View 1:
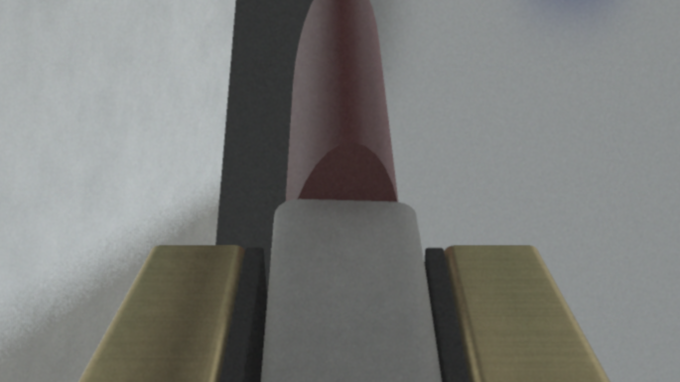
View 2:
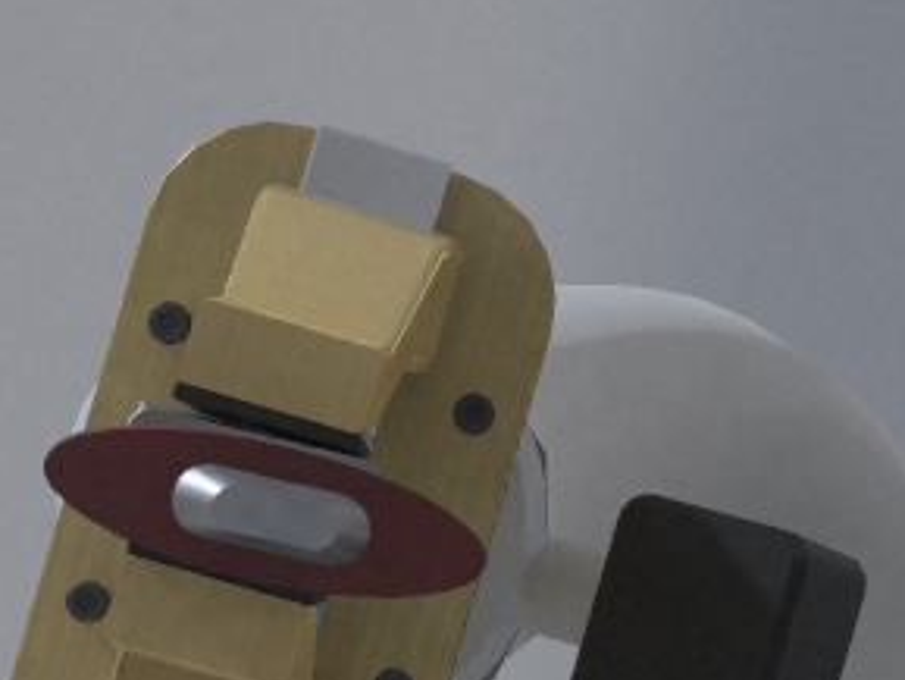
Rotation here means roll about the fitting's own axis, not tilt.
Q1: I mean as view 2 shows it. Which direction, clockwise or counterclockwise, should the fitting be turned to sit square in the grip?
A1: clockwise
